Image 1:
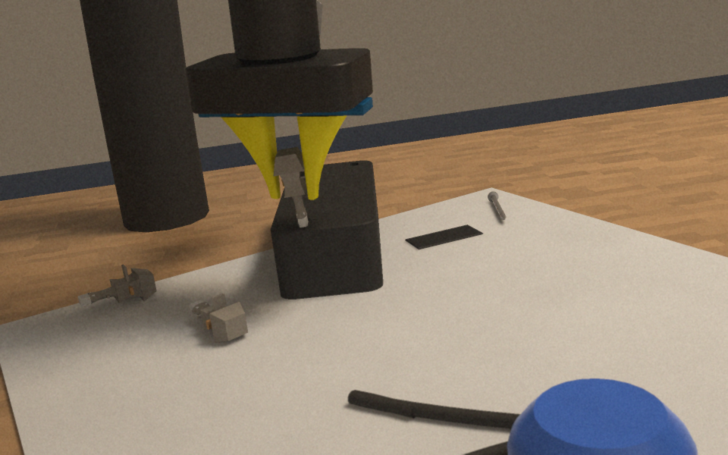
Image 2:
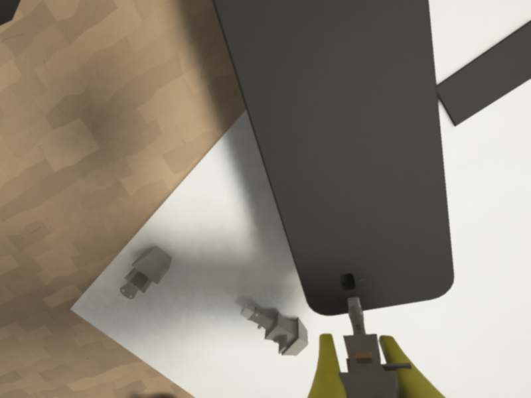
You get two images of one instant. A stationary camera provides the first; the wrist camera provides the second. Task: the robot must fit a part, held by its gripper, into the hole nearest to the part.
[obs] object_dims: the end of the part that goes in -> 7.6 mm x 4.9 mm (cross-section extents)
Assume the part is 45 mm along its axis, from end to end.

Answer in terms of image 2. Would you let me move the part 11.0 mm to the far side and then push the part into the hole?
No. That move goes the wrong way. Tilt the part's rear end 5° right and 5° to the near side, pivoting on its tip. Shift the part 11.0 mm to the near side. Then guide it straight in.

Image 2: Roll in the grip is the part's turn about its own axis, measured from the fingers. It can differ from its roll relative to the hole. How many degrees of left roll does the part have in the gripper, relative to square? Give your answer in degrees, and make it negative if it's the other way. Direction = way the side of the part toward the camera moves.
15

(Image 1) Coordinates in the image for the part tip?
(303, 224)

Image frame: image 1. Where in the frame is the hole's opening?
(304, 220)

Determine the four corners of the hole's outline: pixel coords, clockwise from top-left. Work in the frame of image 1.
(300, 218), (310, 217), (309, 222), (299, 223)

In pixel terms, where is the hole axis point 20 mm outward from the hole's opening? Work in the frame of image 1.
(300, 188)

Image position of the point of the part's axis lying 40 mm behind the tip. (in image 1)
(288, 160)

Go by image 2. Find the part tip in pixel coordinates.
(353, 303)

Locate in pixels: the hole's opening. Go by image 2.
(347, 282)

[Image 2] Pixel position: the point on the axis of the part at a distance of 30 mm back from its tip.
(366, 371)

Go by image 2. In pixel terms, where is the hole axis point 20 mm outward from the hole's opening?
(358, 316)

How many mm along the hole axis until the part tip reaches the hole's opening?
1.0 mm

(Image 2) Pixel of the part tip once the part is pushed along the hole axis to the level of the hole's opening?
(353, 301)

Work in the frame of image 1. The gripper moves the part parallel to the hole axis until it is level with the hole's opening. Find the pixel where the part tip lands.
(304, 226)

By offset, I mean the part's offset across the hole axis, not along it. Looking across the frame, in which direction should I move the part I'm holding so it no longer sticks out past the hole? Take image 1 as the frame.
To the right.

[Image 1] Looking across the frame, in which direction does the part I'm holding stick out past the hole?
To the left.
